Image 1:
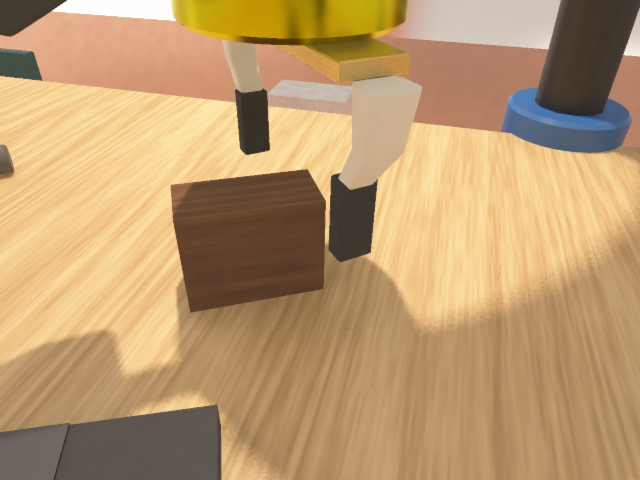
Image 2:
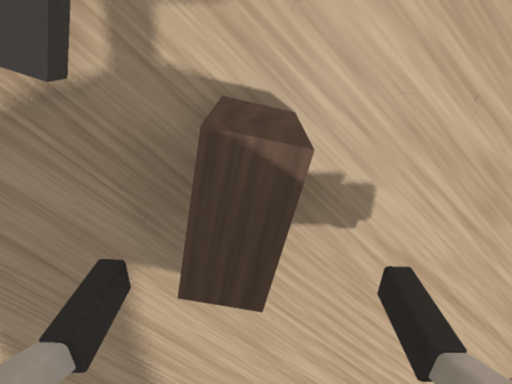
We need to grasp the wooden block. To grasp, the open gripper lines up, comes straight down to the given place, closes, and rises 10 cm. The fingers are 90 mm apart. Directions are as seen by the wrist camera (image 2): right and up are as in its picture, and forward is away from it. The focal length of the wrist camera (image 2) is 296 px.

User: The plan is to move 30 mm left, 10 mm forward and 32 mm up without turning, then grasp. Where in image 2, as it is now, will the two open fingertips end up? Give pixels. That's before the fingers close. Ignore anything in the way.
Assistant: [62, 186] and [292, 192]

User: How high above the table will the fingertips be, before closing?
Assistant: 16 mm

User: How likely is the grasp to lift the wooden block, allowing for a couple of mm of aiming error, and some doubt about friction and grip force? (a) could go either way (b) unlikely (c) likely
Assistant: c
